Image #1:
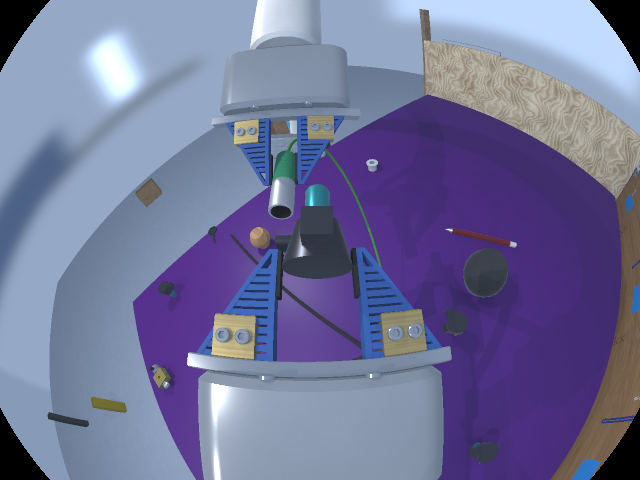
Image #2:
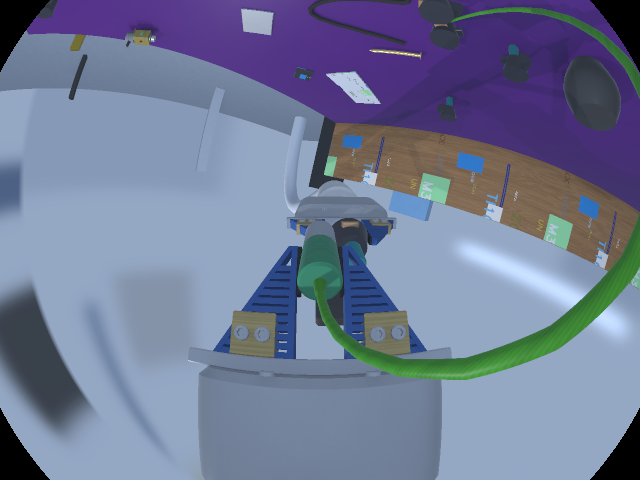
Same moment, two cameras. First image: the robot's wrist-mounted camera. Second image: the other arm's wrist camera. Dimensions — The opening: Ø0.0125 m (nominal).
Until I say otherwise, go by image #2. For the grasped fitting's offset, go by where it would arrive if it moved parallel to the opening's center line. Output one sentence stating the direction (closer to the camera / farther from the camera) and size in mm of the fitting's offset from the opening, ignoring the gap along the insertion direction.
The fitting is 24.1 mm farther from the camera.

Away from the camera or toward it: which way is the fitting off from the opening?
away

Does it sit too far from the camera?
Yes.

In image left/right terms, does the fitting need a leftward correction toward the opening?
Yes

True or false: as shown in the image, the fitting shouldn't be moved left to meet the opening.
False

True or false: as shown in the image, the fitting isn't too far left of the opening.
True

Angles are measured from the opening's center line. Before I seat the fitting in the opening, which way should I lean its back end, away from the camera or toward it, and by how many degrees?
Away from the camera, by 4 degrees.

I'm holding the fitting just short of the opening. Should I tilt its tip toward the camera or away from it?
Toward the camera.

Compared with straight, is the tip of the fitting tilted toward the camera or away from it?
The tip is tilted 4° away from the camera.
